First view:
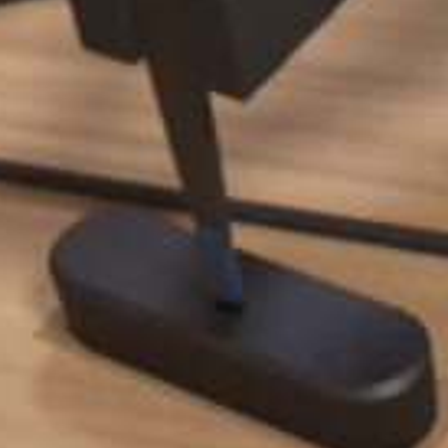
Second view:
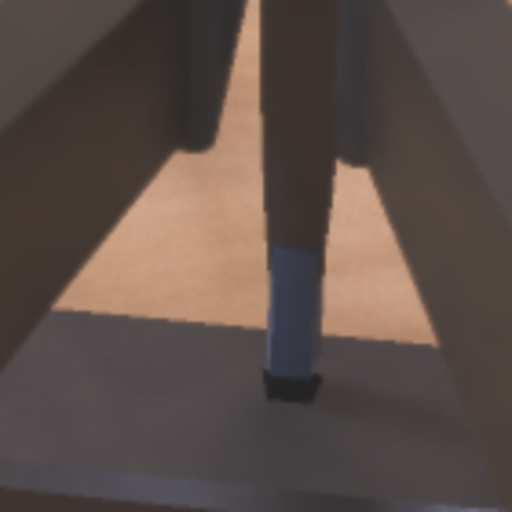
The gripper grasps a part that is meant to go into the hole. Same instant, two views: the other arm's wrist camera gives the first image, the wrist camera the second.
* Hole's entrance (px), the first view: (230, 304)
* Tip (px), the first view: (228, 293)
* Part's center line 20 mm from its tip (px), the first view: (200, 176)
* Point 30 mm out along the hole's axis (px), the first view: (189, 125)
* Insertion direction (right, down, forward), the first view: [0.08, 0.64, 0.76]
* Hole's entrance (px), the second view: (291, 386)
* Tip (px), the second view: (292, 365)
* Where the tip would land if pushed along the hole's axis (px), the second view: (291, 386)
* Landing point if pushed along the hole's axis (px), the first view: (230, 304)

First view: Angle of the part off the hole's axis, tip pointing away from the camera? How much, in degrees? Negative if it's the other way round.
0

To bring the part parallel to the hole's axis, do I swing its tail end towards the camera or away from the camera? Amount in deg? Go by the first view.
0°

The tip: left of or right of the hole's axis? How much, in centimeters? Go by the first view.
0.00 cm
